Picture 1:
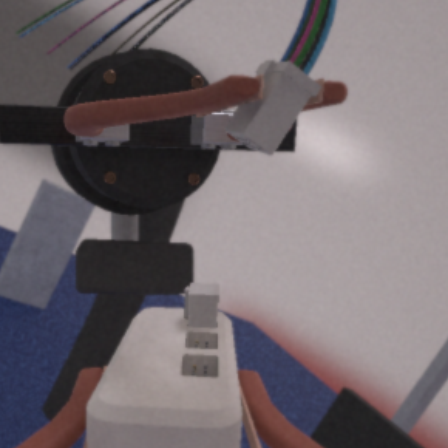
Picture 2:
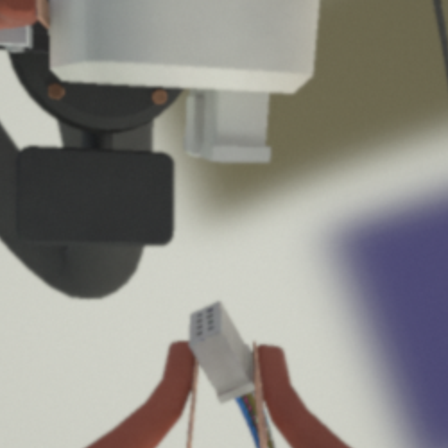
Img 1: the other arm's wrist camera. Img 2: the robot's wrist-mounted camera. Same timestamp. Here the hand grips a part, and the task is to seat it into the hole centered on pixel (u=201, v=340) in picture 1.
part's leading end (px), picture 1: (246, 142)
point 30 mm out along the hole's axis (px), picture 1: (206, 215)
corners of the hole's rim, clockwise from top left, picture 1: (186, 331), (217, 332), (218, 349), (184, 347)
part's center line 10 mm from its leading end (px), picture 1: (275, 97)
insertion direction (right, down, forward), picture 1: [-0.02, 0.97, 0.24]
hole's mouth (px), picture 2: (192, 87)
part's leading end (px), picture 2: (204, 321)
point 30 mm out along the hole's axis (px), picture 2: (186, 264)
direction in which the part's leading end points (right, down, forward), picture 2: [-0.45, -0.81, -0.38]
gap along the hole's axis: 4.6 cm
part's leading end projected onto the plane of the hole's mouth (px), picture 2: (215, 88)
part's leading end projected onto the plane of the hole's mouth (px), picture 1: (234, 357)
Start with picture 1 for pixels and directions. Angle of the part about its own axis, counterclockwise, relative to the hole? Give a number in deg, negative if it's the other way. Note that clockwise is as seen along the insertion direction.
19
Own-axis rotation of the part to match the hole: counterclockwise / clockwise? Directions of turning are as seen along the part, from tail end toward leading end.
clockwise
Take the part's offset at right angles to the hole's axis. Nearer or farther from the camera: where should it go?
farther
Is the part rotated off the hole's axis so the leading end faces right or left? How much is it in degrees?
31° left
